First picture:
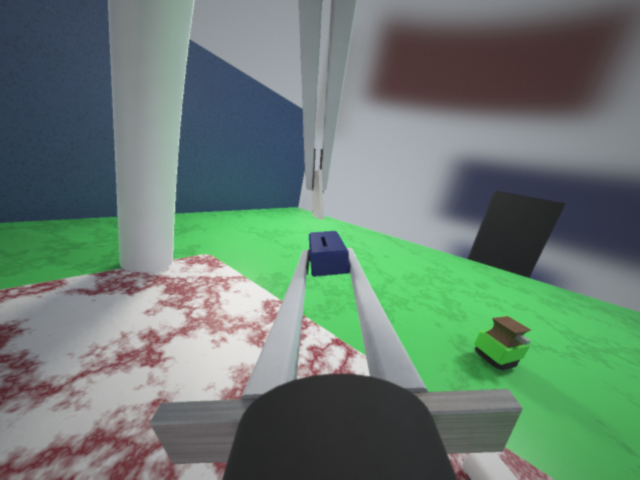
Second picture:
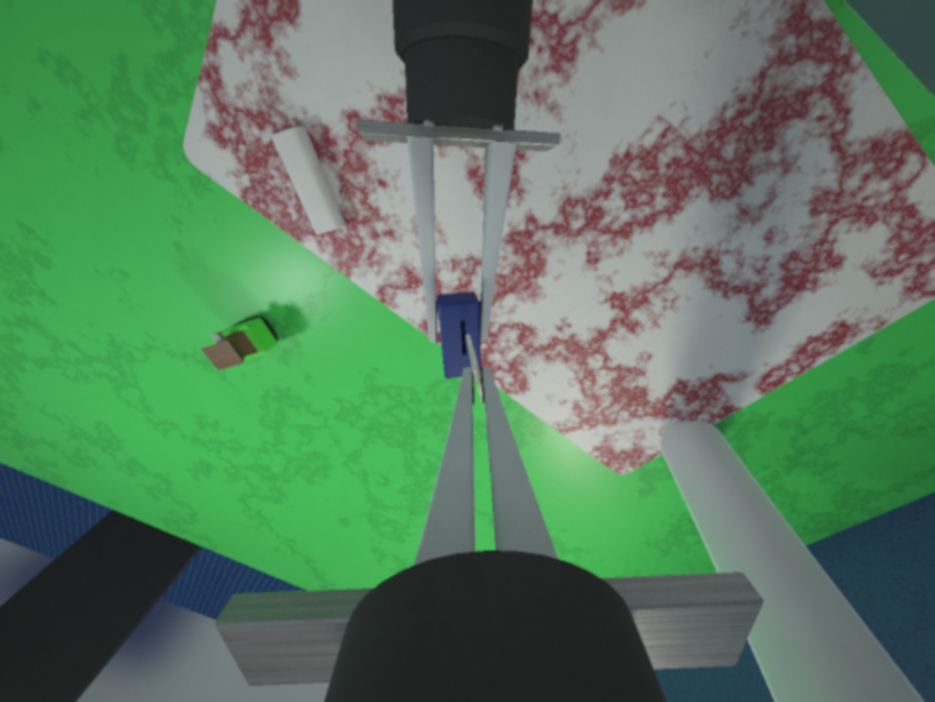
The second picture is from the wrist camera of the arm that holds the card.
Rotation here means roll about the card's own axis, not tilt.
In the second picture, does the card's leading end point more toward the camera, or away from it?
Away
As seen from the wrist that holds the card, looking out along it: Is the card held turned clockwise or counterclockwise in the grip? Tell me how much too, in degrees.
11° counterclockwise
